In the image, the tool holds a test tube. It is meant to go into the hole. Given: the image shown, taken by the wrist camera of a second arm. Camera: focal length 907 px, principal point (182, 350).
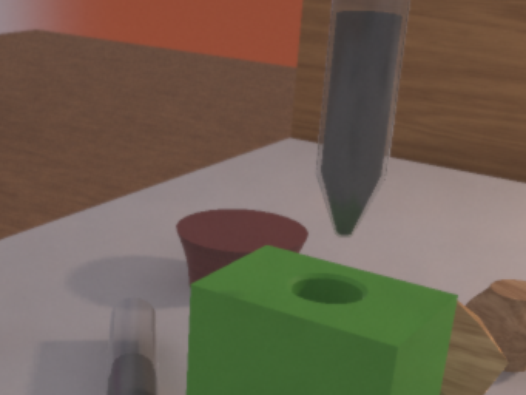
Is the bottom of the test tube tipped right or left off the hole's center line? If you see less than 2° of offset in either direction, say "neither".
neither

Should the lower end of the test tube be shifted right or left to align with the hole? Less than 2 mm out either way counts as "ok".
left

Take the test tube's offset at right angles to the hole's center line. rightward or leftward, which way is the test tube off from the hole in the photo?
rightward

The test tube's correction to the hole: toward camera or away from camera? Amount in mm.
Toward camera, 5.3 mm.

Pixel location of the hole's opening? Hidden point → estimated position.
(327, 287)

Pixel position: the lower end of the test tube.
(343, 234)

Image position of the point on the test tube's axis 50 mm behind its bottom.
(361, 84)

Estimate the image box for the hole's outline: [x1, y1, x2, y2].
[291, 274, 363, 302]

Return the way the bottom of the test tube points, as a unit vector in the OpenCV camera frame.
[-0.03, 0.89, 0.46]

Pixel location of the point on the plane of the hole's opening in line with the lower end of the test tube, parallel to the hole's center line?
(337, 283)

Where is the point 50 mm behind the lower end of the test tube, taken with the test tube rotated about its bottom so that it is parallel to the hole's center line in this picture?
(361, 84)
